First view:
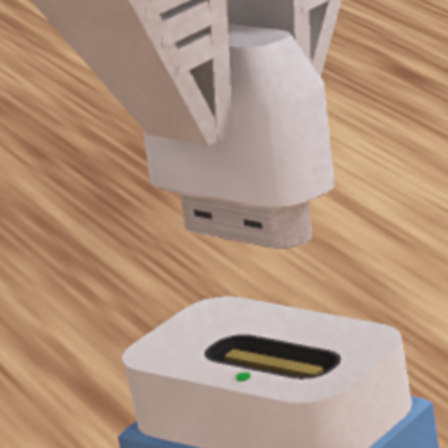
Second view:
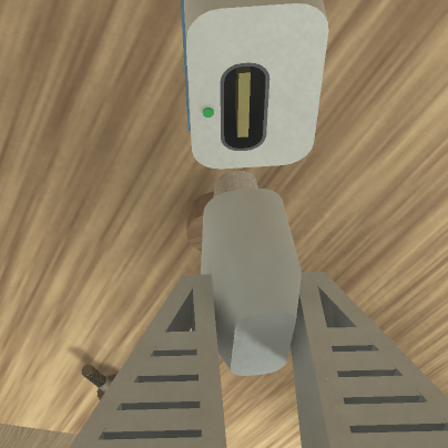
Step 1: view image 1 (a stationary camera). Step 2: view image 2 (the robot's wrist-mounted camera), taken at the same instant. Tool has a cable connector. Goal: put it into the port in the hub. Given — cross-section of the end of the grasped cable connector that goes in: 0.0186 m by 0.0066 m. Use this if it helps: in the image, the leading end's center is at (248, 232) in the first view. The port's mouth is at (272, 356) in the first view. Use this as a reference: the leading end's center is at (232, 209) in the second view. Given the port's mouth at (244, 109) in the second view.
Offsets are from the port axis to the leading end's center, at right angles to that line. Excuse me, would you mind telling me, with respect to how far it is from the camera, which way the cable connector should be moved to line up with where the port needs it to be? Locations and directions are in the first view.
Farther from the camera
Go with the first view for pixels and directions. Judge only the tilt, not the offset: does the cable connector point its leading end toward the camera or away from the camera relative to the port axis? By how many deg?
Toward, 4°
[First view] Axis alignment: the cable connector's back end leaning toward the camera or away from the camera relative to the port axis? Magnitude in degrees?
Away, 4°
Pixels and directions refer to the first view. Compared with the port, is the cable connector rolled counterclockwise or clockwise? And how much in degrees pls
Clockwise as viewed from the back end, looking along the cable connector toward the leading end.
Clockwise, 3°
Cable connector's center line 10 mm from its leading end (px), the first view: (238, 157)
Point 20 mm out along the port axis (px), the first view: (246, 220)
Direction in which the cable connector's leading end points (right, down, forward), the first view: [0.04, 0.90, 0.42]
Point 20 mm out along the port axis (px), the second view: (254, 195)
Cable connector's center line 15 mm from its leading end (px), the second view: (248, 284)
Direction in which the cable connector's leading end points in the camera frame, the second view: [-0.11, -0.80, 0.60]
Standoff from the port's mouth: 20.2 mm
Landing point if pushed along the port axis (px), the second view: (224, 123)
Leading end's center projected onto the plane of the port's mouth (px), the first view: (274, 372)
